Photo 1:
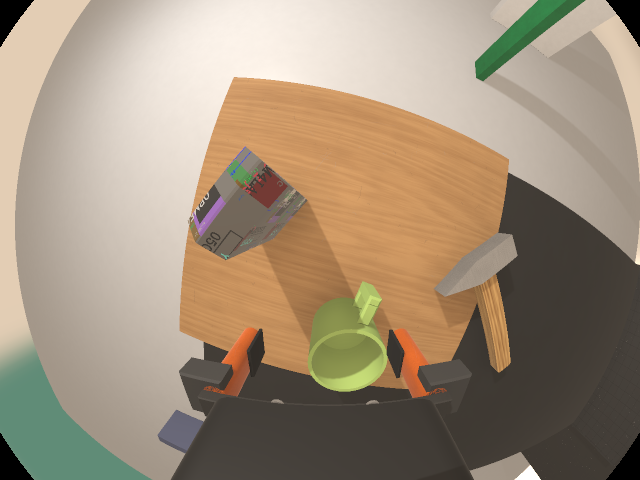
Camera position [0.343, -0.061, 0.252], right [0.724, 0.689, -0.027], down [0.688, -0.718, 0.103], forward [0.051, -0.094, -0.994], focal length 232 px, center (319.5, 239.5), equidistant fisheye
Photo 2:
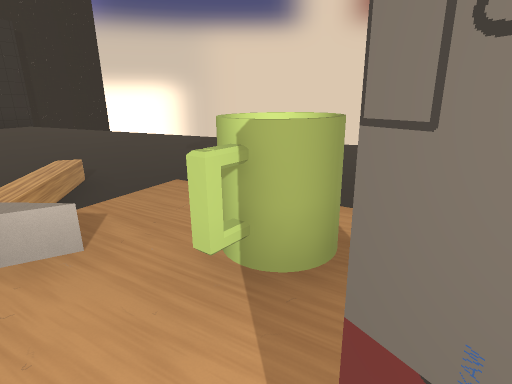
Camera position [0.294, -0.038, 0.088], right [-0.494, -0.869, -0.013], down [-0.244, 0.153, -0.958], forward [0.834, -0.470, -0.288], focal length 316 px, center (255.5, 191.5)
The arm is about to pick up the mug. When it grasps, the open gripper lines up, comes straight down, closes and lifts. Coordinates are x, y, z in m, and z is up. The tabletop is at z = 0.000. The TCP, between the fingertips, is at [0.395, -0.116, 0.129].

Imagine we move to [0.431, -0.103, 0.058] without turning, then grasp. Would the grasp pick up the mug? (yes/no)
yes

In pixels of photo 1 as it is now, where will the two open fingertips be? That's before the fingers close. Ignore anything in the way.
[323, 318] and [404, 315]

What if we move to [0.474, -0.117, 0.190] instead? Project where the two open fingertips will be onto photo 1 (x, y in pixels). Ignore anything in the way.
[358, 476] and [481, 448]

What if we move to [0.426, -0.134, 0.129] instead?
[283, 384] and [395, 382]

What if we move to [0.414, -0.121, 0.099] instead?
[288, 341] and [388, 340]

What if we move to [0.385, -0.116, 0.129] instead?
[252, 331] and [378, 333]

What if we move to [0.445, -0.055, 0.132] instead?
[393, 329] and [493, 317]

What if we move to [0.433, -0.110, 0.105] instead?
[317, 352] and [416, 347]

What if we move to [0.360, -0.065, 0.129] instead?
[275, 243] and [413, 243]
